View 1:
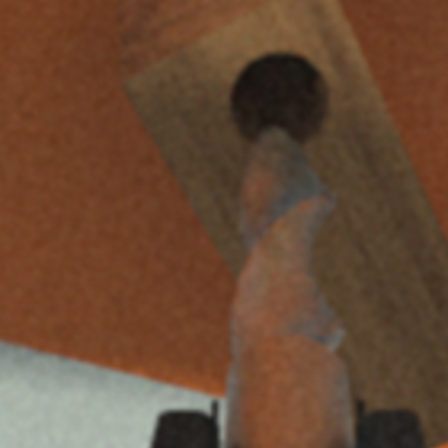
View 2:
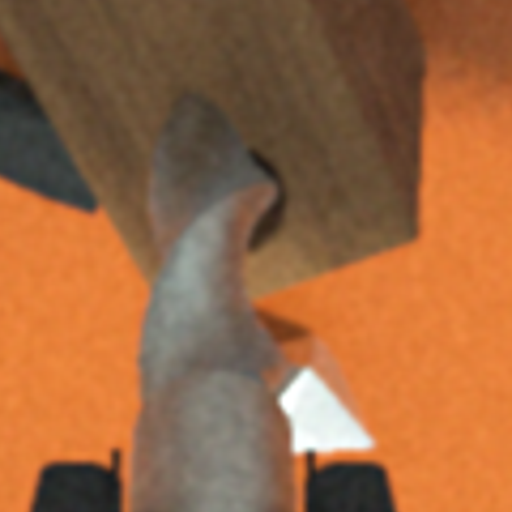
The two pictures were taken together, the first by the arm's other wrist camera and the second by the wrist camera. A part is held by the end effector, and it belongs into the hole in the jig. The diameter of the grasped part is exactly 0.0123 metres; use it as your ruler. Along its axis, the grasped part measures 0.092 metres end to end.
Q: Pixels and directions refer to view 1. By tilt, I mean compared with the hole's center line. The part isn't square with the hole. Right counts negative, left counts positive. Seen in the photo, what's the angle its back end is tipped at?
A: 7°

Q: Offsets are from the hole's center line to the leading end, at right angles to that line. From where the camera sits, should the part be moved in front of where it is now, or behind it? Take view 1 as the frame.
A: in front

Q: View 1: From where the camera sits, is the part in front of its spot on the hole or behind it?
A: behind

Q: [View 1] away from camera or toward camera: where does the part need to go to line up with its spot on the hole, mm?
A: toward camera, 7.4 mm
